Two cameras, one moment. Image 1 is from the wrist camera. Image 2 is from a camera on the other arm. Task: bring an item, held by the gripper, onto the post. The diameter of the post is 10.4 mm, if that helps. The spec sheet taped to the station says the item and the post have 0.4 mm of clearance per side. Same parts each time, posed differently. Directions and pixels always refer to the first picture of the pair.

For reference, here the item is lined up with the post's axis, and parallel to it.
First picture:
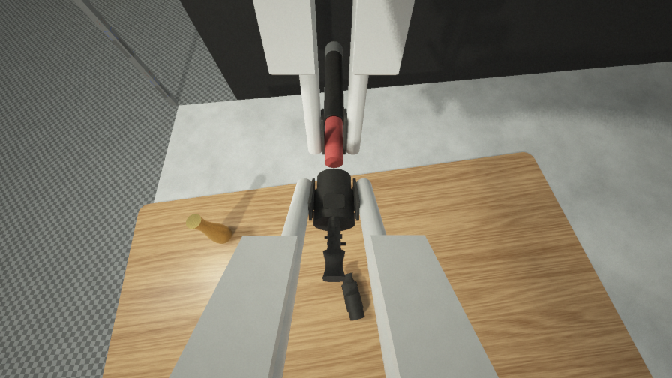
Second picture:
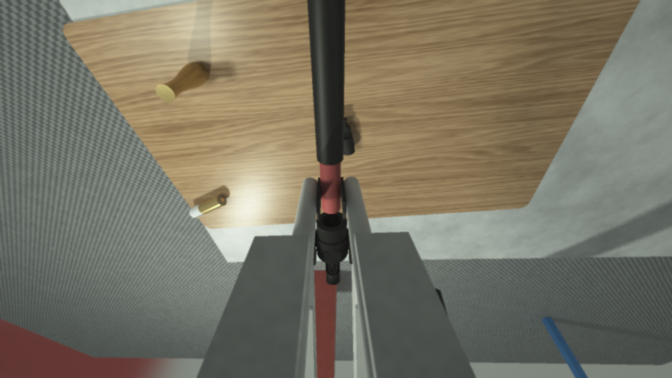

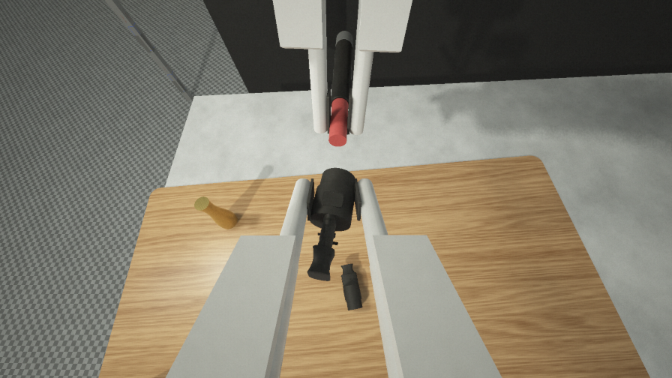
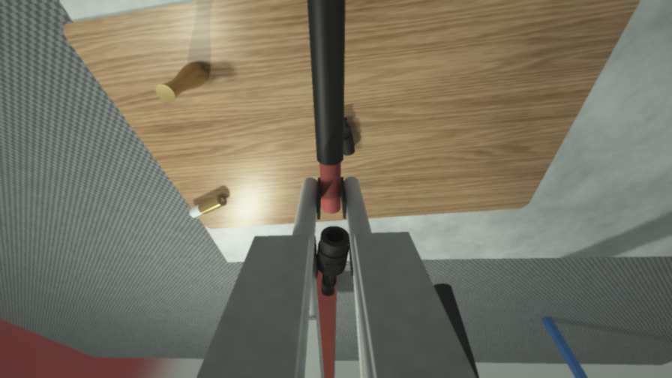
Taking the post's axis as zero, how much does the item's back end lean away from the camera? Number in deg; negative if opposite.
-1
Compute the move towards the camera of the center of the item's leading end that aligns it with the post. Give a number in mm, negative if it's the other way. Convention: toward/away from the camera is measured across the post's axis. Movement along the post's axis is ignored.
1.7
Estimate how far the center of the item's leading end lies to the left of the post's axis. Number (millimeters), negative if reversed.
-1.9
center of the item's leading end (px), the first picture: (338, 177)
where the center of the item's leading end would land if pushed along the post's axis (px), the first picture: (340, 143)
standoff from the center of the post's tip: 23.9 mm

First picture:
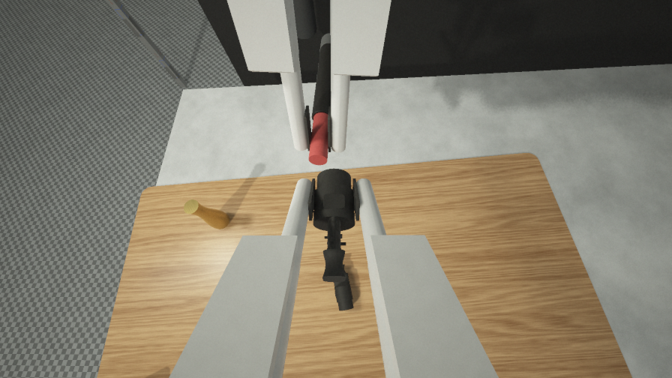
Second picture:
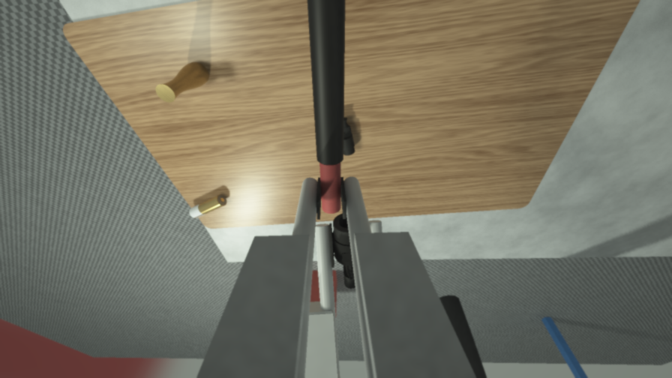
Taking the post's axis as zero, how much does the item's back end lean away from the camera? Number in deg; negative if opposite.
-3
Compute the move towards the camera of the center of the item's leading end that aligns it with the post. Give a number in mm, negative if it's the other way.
-1.0
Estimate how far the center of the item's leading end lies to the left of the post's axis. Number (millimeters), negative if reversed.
-9.5
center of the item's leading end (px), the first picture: (334, 177)
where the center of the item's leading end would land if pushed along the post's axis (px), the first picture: (335, 160)
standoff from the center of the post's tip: 10.6 mm
